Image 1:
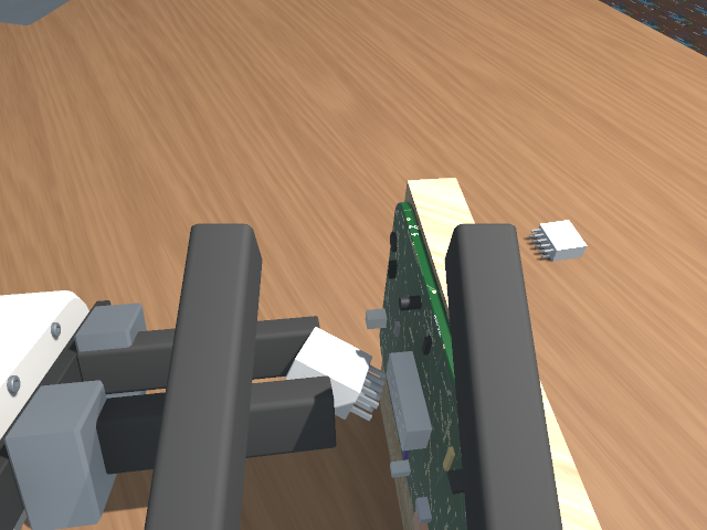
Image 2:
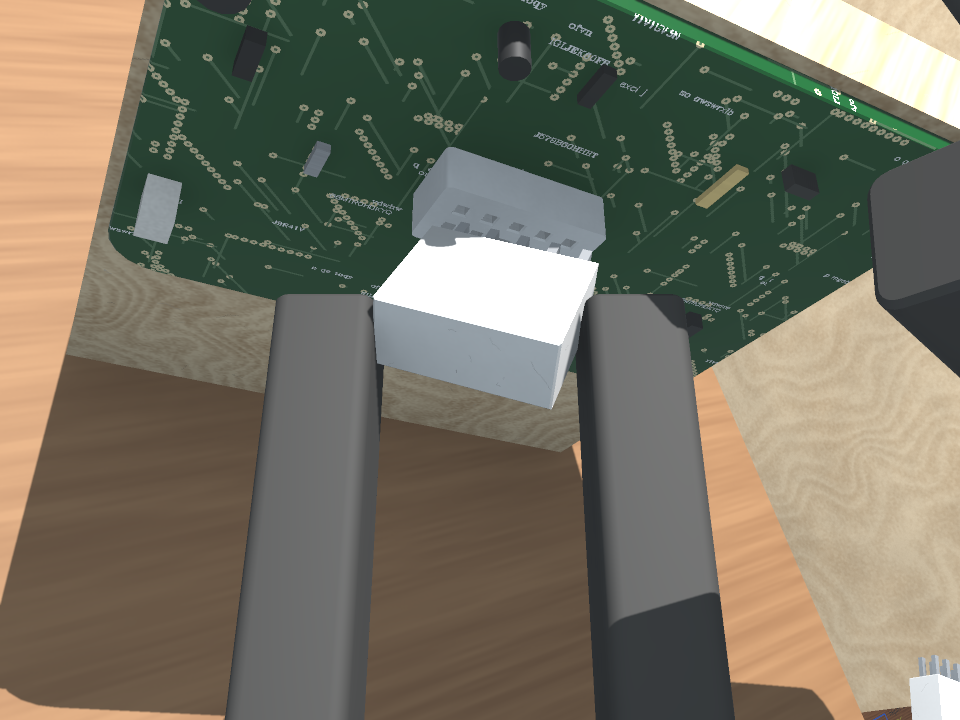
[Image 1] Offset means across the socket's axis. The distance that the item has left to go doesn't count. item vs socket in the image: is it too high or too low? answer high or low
high

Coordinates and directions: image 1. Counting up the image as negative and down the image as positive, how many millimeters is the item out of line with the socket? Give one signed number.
-2.1 mm

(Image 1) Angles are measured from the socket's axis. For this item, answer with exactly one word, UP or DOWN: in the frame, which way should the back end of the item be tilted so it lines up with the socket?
DOWN

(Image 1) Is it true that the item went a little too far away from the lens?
No

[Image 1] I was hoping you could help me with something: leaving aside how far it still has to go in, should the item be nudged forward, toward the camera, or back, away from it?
back

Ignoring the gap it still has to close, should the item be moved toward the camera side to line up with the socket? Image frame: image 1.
No
